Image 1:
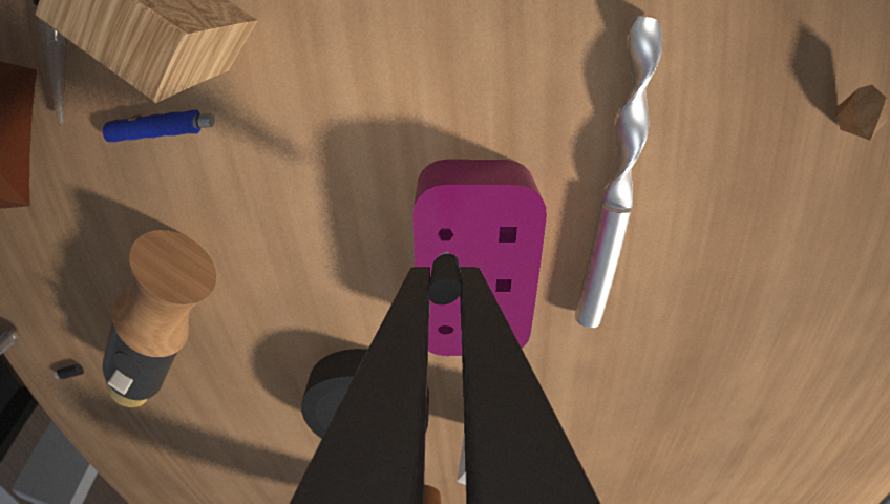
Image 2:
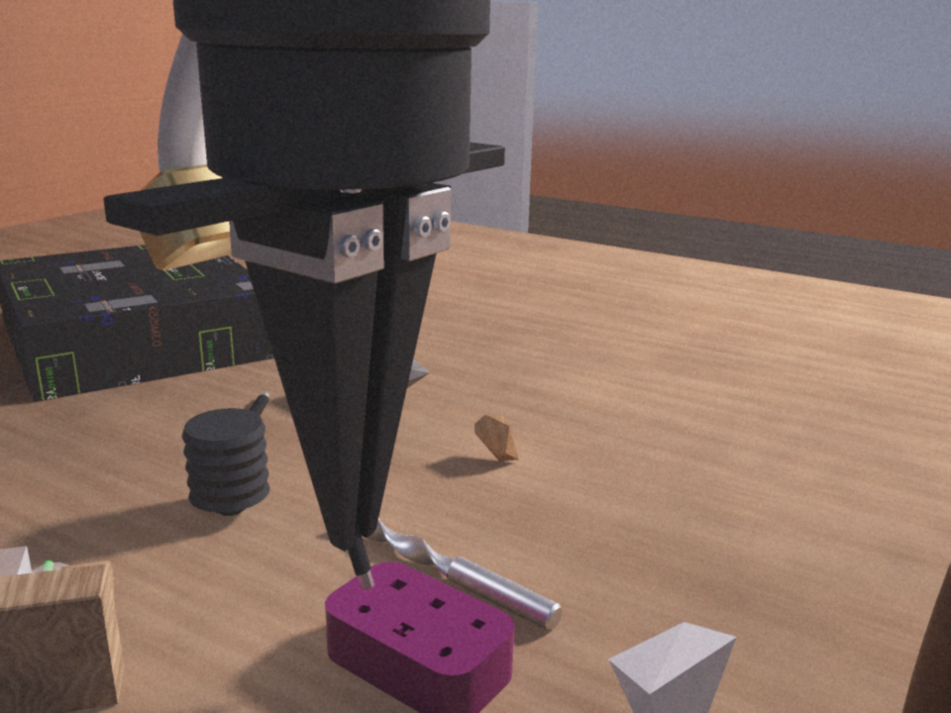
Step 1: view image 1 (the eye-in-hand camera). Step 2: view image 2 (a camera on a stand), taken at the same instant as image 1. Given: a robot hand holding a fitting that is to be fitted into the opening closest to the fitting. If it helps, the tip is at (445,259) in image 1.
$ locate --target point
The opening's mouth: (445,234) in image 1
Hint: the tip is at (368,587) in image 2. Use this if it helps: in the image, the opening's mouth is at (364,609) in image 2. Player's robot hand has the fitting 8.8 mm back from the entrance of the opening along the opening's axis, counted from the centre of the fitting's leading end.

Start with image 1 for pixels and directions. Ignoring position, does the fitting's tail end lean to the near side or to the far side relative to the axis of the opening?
Near side
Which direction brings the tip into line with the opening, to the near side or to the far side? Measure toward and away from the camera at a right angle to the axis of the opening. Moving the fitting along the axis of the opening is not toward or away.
Near side
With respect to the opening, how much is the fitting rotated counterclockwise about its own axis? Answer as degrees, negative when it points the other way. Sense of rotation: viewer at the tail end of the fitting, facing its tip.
23
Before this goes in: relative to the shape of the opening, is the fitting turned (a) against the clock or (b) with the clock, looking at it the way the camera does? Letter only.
a
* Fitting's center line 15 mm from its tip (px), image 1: (445,274)
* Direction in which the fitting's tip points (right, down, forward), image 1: [0.01, -0.20, 0.98]
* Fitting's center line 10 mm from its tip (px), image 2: (359,557)
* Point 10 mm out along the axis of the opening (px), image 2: (363,581)
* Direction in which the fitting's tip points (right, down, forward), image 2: [0.26, 0.95, 0.16]
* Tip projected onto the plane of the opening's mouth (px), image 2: (368,611)
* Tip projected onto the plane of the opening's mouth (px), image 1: (445,241)
